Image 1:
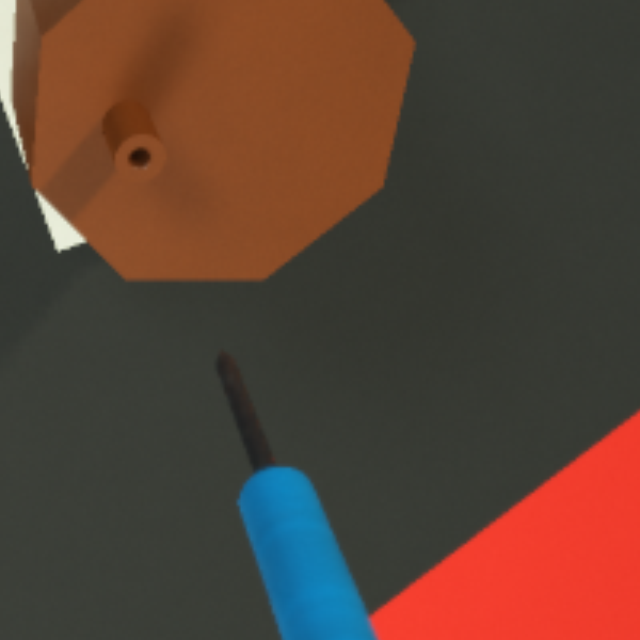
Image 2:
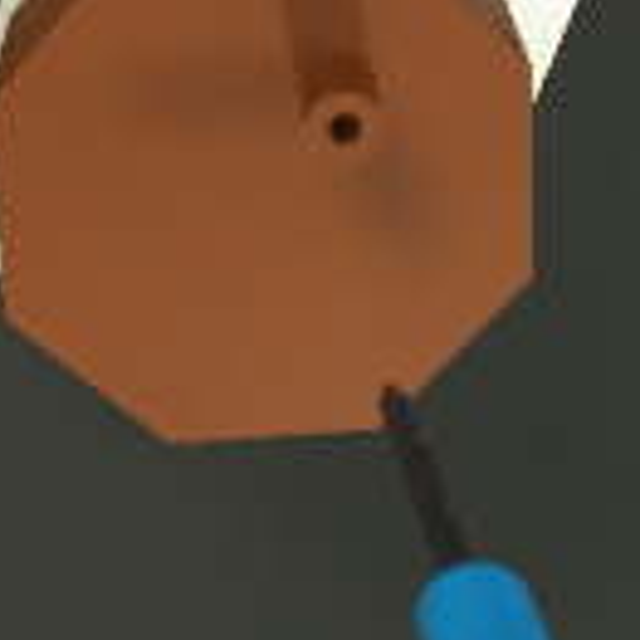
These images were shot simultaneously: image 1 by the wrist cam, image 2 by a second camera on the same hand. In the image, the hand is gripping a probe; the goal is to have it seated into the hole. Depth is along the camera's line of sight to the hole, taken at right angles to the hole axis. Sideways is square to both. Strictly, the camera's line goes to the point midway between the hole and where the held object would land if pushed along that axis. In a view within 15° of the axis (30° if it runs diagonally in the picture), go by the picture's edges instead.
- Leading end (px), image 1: (220, 351)
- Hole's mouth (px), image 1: (140, 158)
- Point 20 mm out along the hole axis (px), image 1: (165, 222)
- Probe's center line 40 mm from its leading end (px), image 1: (298, 556)
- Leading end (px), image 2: (386, 383)
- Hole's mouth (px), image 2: (344, 130)
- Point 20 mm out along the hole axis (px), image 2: (354, 208)
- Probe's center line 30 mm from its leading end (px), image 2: (470, 605)
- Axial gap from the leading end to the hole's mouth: 53.4 mm
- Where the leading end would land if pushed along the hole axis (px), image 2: (350, 135)
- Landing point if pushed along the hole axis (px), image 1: (140, 153)
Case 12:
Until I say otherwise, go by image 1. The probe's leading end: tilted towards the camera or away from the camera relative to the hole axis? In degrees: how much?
Away, 6°
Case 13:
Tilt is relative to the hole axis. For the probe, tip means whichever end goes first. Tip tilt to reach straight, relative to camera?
6° toward the camera.
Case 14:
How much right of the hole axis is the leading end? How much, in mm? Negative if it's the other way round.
0.3
